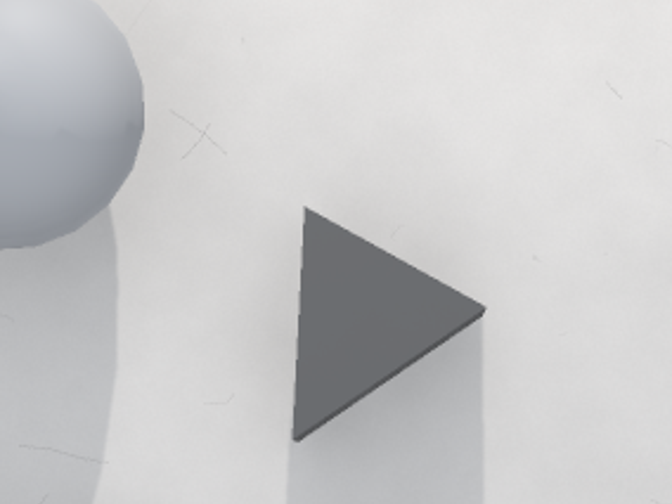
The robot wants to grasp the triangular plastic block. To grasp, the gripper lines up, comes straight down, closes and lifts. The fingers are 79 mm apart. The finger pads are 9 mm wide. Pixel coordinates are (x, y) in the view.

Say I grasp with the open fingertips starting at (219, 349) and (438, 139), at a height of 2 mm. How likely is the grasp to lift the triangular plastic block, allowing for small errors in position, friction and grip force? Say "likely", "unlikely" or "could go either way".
could go either way
